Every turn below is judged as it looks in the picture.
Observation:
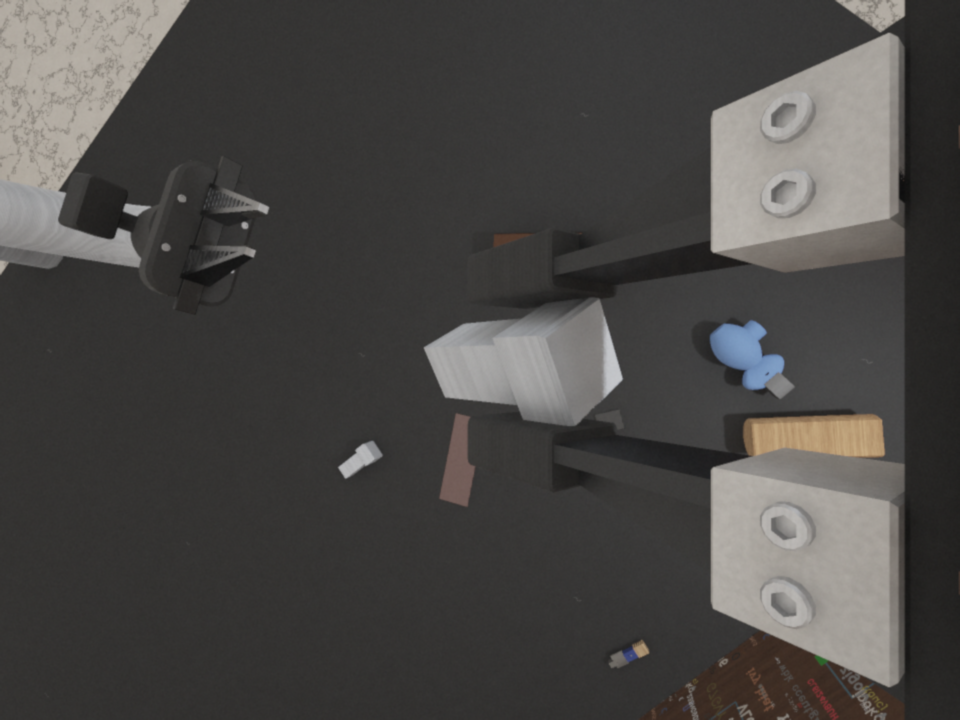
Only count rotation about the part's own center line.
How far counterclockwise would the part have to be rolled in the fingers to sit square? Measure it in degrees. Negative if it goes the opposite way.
-27
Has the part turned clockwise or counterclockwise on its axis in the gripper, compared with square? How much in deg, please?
27° counterclockwise
